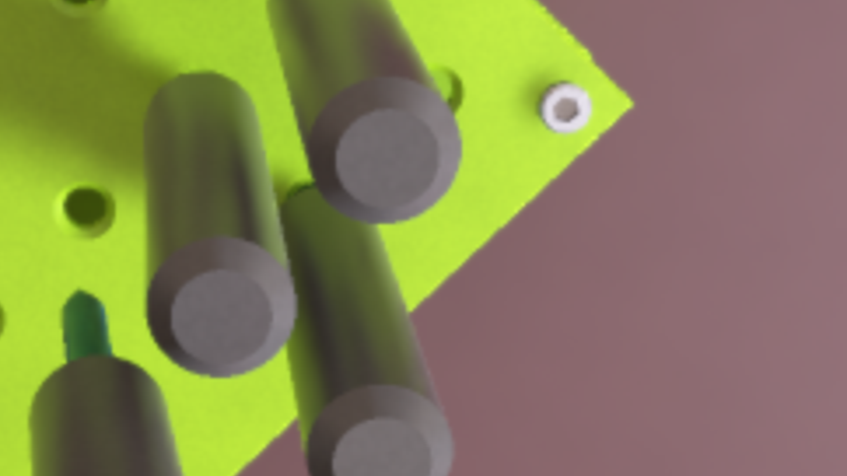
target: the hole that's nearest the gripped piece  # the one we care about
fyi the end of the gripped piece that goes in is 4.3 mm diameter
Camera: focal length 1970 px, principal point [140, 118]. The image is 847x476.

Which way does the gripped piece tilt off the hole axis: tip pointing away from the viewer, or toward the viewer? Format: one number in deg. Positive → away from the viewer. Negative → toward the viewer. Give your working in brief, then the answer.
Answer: If it were straight, the gripped piece would be seen about 21° from end-on
It's seen about 20° from end-on
Its tail end leans 21 - 20 = 1° toward the viewer, so its tip points away from the viewer
Answer: 1
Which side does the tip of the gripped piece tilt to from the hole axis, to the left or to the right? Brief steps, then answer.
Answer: Tip at [79, 291]
30 mm back along its center line: [97, 413]
If it were straight, that would be at [69, 419]
The difference has a component of 27.6 px to the right
At about 11.73 px/mm, that's 27.6 / 11.73 = 2.4 mm
Its tail end leans asin(2.4 / 30) = 5° that way, so its tip points to the left
Answer: Left
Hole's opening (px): [84, 210]
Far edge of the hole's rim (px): [83, 231]
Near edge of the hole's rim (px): [86, 189]
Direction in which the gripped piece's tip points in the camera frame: [-0.08, -0.26, 0.96]
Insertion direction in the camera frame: [0.00, -0.28, 0.96]
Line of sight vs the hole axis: 19°
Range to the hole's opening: 21.8 cm
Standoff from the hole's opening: 21.8 mm
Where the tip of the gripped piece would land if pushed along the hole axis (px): [85, 219]
